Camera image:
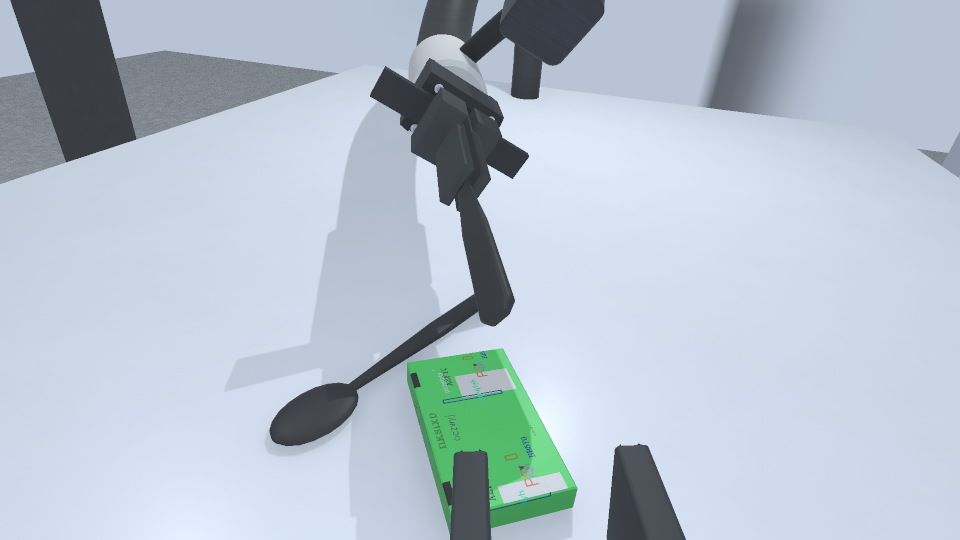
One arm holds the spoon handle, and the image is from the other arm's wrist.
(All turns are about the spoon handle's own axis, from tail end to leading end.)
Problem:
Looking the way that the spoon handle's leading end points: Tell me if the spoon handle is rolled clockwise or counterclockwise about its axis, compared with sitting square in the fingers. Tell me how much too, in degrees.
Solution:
Counterclockwise, 15°

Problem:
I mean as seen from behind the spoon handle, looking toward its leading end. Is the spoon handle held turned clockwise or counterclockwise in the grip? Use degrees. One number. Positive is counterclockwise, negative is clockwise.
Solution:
15

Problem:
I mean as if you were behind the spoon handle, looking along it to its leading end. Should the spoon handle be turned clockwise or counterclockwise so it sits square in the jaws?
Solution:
Clockwise
